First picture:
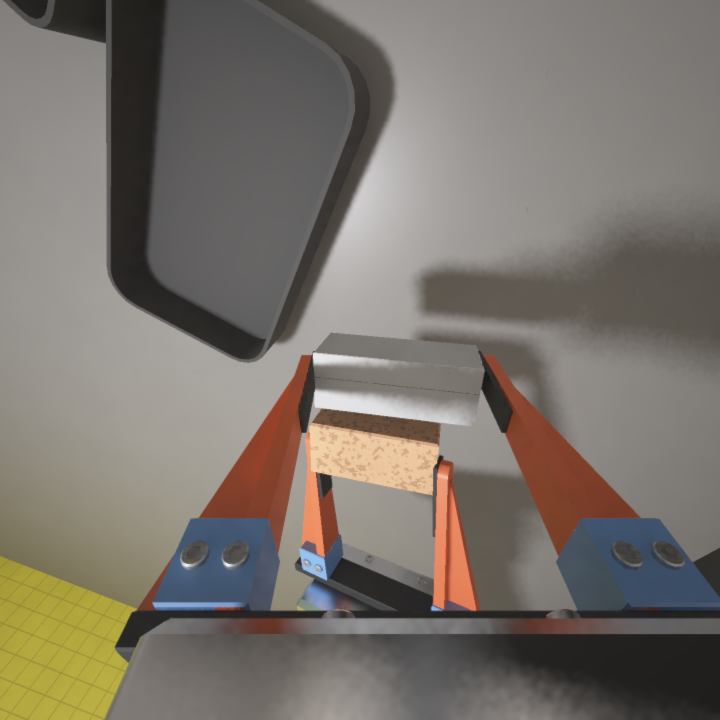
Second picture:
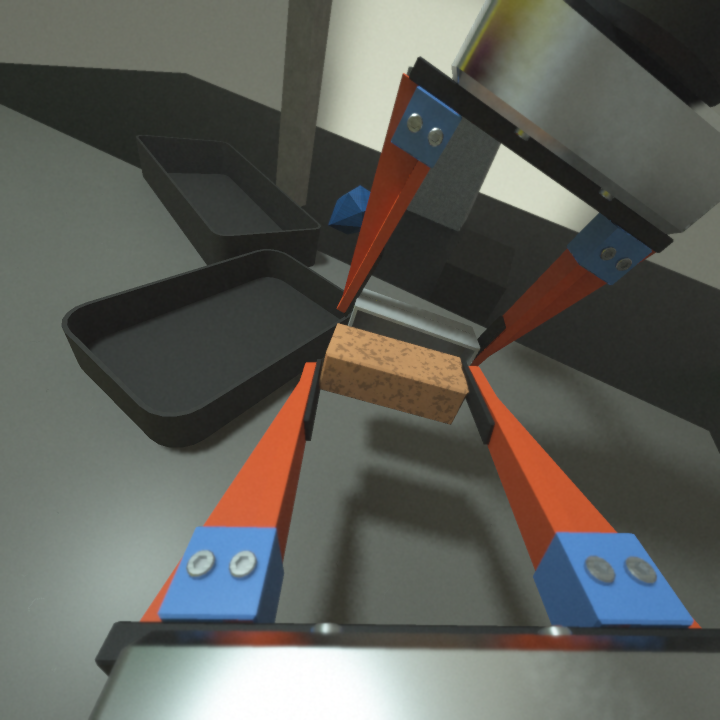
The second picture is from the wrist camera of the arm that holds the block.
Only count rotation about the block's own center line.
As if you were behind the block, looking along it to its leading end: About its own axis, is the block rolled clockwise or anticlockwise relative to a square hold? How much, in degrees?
Clockwise, 13.2 deg
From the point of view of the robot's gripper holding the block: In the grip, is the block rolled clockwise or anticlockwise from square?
Clockwise
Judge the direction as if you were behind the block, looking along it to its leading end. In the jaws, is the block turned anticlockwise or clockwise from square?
Clockwise
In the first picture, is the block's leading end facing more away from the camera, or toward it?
Toward
